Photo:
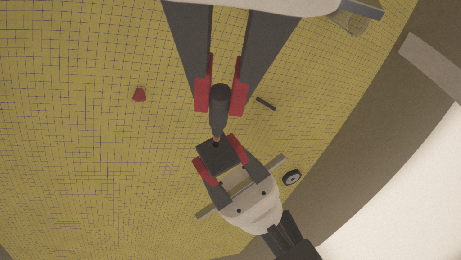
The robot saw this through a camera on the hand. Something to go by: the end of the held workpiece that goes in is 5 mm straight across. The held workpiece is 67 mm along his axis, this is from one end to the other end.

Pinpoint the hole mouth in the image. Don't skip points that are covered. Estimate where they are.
[215, 144]

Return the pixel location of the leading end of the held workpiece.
[216, 139]

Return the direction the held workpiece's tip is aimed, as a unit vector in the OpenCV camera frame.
[-0.07, 0.43, 0.90]

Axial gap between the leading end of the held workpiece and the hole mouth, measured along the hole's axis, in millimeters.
Unclear from this far: probably 0 to 23 mm. A closer look would help.

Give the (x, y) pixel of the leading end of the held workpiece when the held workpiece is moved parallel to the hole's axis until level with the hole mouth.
[216, 144]

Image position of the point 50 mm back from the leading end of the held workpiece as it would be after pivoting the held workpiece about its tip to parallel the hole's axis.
[218, 115]

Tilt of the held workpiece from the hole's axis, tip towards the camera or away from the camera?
towards

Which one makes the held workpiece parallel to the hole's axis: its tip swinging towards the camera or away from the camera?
away
